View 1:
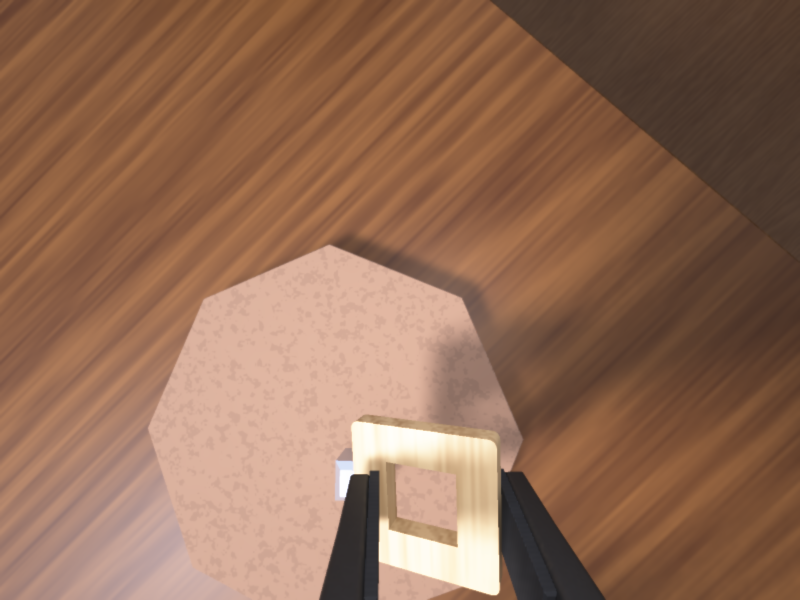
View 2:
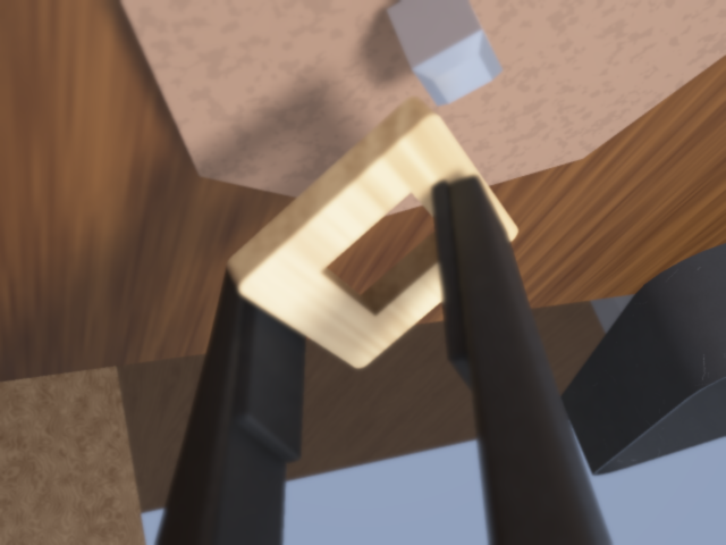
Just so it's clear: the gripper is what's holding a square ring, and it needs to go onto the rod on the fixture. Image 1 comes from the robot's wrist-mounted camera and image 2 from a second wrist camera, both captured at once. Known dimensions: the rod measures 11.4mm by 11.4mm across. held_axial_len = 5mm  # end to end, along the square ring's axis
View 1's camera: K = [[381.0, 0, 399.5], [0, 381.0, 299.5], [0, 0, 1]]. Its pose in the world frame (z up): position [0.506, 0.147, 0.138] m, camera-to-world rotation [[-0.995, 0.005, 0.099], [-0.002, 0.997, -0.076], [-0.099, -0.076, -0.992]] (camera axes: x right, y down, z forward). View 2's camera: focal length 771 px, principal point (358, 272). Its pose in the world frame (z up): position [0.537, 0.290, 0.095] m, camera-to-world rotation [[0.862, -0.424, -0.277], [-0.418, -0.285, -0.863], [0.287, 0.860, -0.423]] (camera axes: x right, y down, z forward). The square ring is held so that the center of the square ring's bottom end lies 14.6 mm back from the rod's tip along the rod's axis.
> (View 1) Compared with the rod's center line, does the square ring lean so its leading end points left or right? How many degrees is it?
Right, 14°
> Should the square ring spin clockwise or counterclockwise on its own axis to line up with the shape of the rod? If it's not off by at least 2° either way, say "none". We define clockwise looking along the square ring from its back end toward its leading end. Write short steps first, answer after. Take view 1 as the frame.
Across its leading end, its midline runs from (364, 478) to (501, 506)
Matched to the rod, that would run from (364, 478) to (501, 506)
So it's rolled about 0°
So: none
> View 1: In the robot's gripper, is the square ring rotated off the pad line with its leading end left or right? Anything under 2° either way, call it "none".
Right
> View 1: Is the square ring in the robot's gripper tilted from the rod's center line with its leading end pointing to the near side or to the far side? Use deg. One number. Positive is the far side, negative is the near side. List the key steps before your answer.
Leading end at (427, 491)
10 mm back along its center line: (413, 515)
If it were straight, that would be at (426, 510)
The difference has a component of 11.1 px to the far side
At about 4.57 px/mm, that's 11.1 / 4.57 = 2.4 mm
Its back end leans asin(2.4 / 10) = 14° that way, so its leading end points to the near side
So: -14
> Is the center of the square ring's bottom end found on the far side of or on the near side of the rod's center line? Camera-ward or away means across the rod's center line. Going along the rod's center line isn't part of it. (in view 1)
Near side
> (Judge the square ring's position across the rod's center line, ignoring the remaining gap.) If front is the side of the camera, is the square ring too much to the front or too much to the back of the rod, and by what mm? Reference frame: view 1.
Too much to the front, 11.5 mm.
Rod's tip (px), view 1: (352, 483)
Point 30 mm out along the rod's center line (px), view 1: (321, 540)
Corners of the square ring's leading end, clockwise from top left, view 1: (361, 413), (500, 431), (502, 579), (367, 541)
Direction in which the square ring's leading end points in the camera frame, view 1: [0.39, -0.09, 0.92]
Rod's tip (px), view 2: (463, 79)
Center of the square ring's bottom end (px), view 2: (375, 237)
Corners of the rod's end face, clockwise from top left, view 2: (432, 79), (478, 54), (492, 80), (448, 103)
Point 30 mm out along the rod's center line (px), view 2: (540, 249)
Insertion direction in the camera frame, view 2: [-0.29, -0.86, 0.42]
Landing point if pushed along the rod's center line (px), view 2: (349, 162)
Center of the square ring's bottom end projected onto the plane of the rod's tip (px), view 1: (429, 469)
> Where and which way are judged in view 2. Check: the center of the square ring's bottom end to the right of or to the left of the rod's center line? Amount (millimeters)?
Left, 21.1 mm
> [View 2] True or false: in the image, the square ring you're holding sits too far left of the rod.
True
